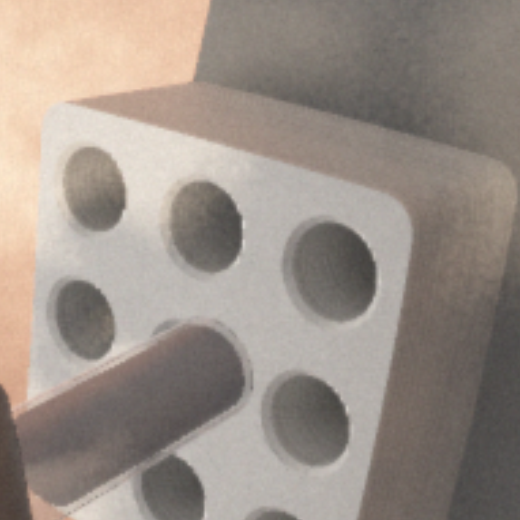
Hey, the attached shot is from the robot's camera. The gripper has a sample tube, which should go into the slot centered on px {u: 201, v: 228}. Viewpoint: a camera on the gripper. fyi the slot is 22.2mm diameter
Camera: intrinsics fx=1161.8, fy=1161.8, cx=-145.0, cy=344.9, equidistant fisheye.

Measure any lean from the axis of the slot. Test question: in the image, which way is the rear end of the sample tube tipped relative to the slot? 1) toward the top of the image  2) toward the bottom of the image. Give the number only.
2

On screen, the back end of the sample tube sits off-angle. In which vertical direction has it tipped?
Down

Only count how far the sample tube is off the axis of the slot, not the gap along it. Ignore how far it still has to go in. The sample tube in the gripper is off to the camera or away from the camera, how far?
To the camera, 21.7 mm.

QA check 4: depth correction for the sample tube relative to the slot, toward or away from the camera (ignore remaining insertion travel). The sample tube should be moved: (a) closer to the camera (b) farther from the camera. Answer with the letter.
b

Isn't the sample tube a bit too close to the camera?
Yes

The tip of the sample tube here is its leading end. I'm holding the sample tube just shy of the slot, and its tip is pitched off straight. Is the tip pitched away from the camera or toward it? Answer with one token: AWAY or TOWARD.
TOWARD

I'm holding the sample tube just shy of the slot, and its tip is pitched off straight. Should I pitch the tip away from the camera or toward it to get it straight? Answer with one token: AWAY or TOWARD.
AWAY

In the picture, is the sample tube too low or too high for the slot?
It's too low in the picture.

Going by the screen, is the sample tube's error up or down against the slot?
The error is down on the screen.

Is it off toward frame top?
No
